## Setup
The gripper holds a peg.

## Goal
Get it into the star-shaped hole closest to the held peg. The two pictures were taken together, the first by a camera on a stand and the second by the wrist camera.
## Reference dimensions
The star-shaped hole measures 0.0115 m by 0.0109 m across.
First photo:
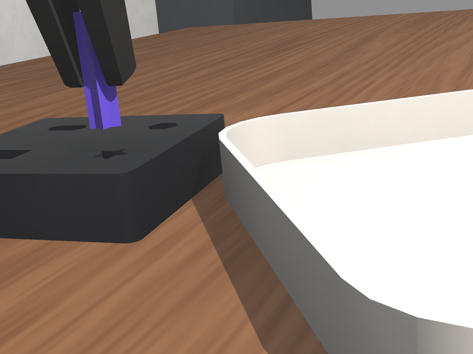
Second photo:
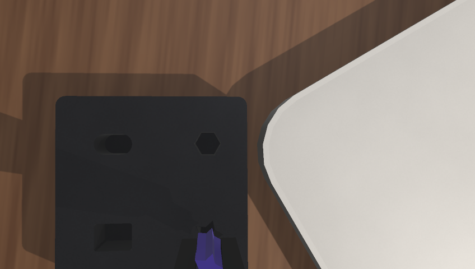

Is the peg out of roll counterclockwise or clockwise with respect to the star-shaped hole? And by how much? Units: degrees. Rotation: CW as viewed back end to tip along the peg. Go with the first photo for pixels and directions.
0°
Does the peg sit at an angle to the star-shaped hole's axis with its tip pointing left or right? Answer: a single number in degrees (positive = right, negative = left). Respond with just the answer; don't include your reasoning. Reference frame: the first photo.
0
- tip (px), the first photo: (106, 126)
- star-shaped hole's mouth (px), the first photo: (110, 153)
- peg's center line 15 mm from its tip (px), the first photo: (99, 75)
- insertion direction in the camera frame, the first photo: [0.09, 0.96, 0.27]
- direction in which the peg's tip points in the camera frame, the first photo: [0.09, 0.96, 0.27]
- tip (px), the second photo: (208, 239)
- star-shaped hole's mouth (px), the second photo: (208, 234)
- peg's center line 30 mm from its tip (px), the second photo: (207, 265)
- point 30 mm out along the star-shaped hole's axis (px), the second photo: (208, 257)
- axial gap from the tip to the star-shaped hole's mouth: 8.4 mm
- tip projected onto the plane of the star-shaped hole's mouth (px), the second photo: (208, 234)
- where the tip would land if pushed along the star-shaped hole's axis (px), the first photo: (110, 153)
